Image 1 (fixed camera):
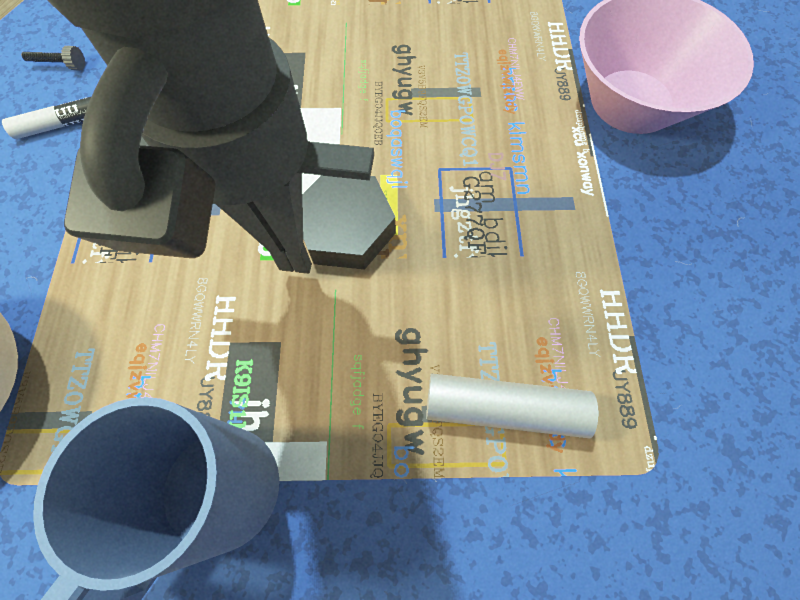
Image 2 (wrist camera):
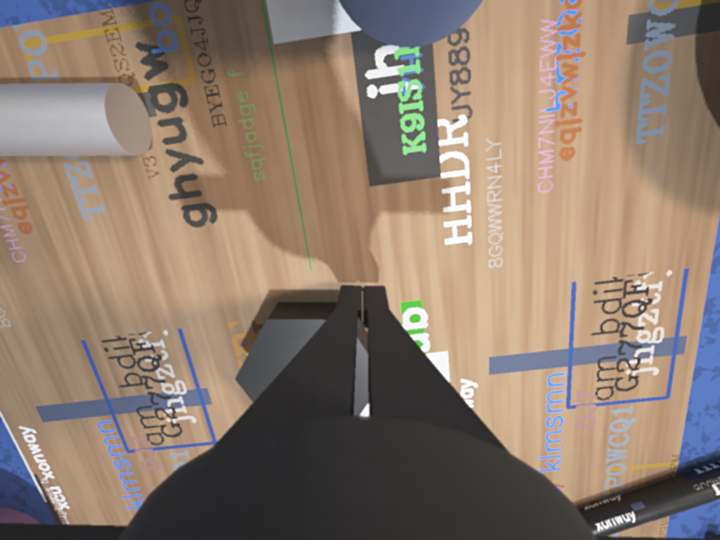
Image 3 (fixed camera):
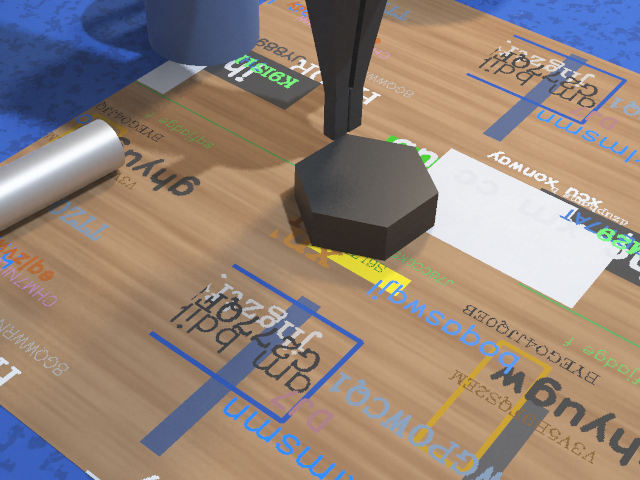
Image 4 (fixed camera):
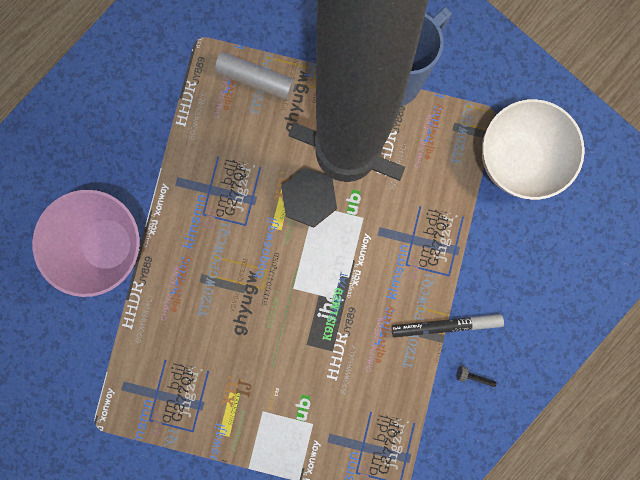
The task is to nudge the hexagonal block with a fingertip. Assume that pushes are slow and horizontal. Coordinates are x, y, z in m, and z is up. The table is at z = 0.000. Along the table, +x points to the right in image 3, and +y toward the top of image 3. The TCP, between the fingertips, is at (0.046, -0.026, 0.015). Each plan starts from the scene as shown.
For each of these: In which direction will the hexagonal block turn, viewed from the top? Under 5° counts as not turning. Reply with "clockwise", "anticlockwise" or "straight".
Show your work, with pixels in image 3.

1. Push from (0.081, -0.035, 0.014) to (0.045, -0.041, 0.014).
Center of mass: (364, 195)
Path: (407, 142) to (341, 148)
Looking along the push, its line passes 0.037 m right of the center of mass.
Pushing on the right turns it counterclockwise.
Answer: anticlockwise

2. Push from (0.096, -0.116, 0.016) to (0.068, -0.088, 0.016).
Center of mass: (364, 195)
Path: (447, 243) to (387, 203)
The line of the push goes through the center of mass.
That leaves almost no lever to turn it.
Answer: straight
